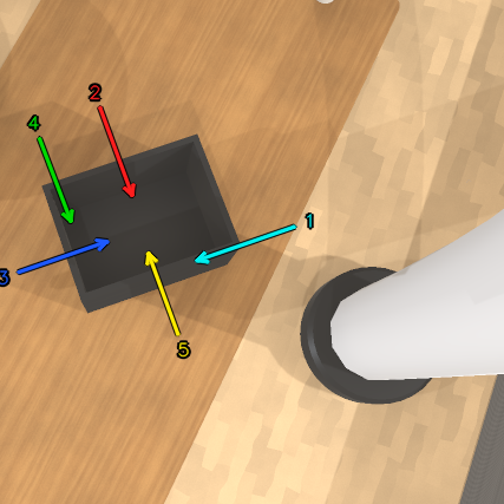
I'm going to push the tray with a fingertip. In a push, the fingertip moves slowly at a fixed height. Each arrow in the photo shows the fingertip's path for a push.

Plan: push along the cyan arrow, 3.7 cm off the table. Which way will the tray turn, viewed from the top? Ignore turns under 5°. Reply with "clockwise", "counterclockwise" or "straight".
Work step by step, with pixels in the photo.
The push goes from (294, 226) to (197, 260).
In the photo, it goes mostly left.
The center of mass is at (139, 229). Projected to the push's height, it's at (140, 224).
The push's line passes below the center of mass.
Pushing left, below the center of mass, turns it clockwise.
Answer: clockwise
